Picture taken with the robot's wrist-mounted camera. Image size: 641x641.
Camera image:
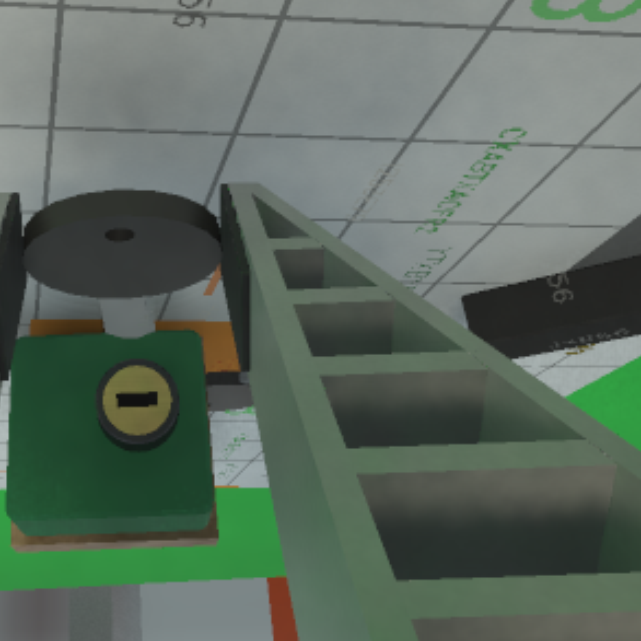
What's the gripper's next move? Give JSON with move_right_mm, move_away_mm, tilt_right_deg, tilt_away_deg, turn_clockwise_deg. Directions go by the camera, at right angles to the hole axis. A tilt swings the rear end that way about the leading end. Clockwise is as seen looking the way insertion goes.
{"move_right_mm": 0.0, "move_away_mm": -0.1, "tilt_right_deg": 0, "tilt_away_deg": 0, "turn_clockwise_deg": 0}
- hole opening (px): [137, 399]
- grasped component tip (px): [131, 329]
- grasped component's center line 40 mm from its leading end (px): [120, 227]
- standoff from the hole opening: 43.1 mm
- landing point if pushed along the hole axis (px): [136, 399]
